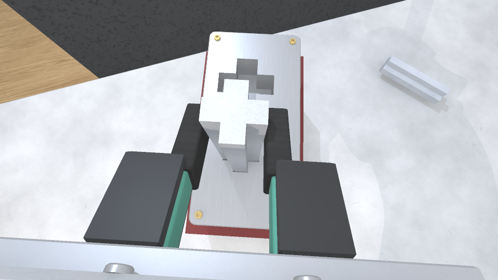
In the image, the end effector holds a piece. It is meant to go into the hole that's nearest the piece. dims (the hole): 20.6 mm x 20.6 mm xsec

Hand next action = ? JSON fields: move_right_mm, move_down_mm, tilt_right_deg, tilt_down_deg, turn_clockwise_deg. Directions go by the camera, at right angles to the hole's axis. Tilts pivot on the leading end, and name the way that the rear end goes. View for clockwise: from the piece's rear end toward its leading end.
{"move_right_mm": 0.1, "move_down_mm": 0.0, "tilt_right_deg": 0, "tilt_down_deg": 0, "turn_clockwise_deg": 0}
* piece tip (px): (240, 153)
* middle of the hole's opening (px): (241, 154)
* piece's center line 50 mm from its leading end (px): (236, 127)
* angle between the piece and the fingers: 64°
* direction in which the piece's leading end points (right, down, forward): [0.00, 0.24, 0.97]
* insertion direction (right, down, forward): [0.00, 0.24, 0.97]
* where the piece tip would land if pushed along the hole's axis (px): (241, 154)
